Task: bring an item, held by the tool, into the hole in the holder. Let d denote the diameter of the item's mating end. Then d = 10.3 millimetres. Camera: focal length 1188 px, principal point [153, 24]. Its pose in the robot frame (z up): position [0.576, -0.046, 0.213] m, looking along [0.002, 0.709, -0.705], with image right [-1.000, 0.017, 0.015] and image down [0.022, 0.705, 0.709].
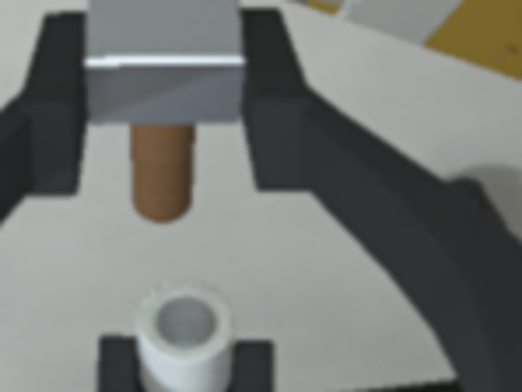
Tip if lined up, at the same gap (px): [185, 236]

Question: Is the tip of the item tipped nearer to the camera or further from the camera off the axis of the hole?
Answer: Further

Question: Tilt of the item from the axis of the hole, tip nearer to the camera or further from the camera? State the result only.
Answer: Further

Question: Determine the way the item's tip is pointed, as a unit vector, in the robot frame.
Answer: [0.01, 1.00, -0.07]
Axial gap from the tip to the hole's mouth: 23 mm

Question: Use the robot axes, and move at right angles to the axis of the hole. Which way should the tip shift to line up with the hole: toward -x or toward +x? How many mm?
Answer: -x, 4 mm
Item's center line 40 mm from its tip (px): [163, 44]
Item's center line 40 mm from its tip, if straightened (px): [158, 19]
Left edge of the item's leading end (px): [131, 197]
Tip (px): [162, 197]
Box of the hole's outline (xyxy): [155, 293, 215, 344]
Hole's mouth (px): [185, 318]

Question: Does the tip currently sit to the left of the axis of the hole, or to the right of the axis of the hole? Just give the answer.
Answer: Left
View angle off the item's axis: 32 degrees

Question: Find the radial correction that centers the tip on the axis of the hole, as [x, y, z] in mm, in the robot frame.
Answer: [-3.7, -0.4, 8.3]

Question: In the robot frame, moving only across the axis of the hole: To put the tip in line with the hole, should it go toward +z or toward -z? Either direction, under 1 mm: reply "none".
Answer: +z

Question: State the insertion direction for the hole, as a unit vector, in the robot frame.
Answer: [0.00, 1.00, 0.05]

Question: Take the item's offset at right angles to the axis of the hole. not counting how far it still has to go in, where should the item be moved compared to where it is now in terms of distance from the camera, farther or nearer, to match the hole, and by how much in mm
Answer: nearer, 8 mm
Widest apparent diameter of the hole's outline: 60 px
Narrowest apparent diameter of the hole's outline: 51 px
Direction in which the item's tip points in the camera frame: [0.00, 0.65, 0.76]

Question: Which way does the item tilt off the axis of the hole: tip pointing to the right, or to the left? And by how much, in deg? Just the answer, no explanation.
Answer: Left, 1 degree
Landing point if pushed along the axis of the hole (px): [163, 279]
